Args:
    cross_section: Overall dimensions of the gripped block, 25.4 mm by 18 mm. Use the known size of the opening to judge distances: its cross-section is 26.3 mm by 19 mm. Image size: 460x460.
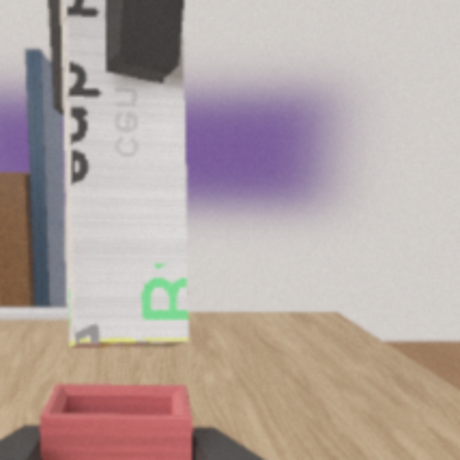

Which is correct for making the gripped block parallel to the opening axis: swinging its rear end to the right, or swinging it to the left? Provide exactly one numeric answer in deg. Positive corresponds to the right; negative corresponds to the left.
1

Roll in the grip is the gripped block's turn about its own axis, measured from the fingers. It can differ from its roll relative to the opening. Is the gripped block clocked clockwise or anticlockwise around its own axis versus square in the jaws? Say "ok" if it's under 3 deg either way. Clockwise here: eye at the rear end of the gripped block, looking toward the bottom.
clockwise

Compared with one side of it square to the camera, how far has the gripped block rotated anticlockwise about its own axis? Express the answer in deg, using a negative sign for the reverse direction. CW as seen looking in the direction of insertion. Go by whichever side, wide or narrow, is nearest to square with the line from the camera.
8

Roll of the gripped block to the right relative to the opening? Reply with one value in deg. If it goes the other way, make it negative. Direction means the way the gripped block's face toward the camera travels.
11

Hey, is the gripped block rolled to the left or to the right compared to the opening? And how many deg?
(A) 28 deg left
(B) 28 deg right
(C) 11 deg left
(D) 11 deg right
D

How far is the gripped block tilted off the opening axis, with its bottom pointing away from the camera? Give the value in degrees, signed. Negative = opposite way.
-16

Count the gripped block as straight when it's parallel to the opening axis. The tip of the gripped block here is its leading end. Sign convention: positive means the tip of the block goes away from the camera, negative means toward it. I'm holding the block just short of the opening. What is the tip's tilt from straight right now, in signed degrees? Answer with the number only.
-16
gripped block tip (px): [126, 345]
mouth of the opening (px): [118, 399]
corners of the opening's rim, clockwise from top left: [68, 387], [172, 388], [174, 412], [58, 410]
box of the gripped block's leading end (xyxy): [70, 341, 188, 348]
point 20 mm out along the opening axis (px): [118, 316]
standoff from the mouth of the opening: 13.1 mm
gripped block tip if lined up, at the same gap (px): [118, 345]
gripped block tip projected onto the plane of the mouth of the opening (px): [126, 398]
